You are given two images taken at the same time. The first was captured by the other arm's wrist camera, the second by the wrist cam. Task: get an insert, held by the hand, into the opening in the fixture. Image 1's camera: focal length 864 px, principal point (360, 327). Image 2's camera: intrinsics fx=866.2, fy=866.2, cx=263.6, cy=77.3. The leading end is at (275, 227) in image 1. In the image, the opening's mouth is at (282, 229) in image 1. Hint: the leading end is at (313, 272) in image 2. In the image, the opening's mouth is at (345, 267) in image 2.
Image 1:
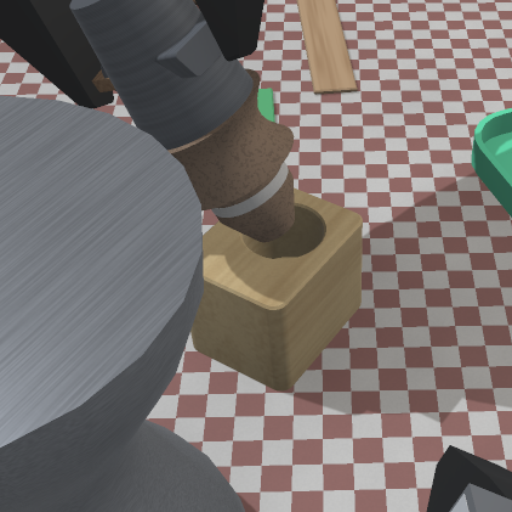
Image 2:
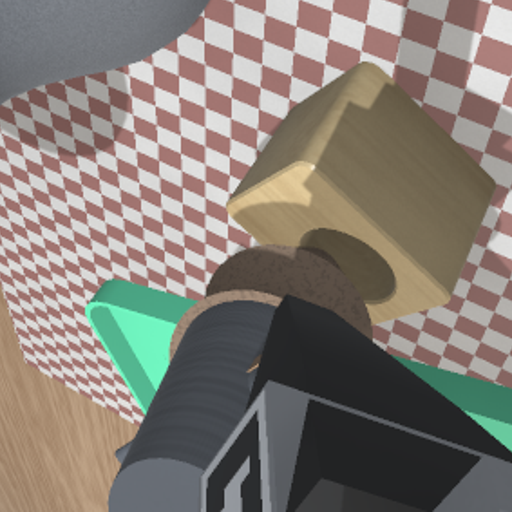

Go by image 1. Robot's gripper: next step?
Swing the insert's rear end 25° right and 8° to the near side, pivoting on its leading end. Shift the insert 2 mm right and 5 mm to the far side. Then push it straight in.

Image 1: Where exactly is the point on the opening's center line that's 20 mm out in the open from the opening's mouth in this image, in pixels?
(278, 175)

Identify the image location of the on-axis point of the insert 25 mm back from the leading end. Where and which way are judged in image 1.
(229, 158)

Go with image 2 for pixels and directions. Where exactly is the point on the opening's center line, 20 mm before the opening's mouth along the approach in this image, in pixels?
(308, 336)

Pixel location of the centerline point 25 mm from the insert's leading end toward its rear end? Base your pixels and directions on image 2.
(281, 332)

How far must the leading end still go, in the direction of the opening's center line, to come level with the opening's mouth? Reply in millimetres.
6 mm

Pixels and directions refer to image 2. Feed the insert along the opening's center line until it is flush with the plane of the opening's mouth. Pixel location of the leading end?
(323, 252)

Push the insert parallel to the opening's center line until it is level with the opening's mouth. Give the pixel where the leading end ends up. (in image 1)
(276, 242)

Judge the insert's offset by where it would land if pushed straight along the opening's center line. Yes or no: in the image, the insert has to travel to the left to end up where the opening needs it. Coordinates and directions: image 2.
No

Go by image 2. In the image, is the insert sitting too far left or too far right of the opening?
Left
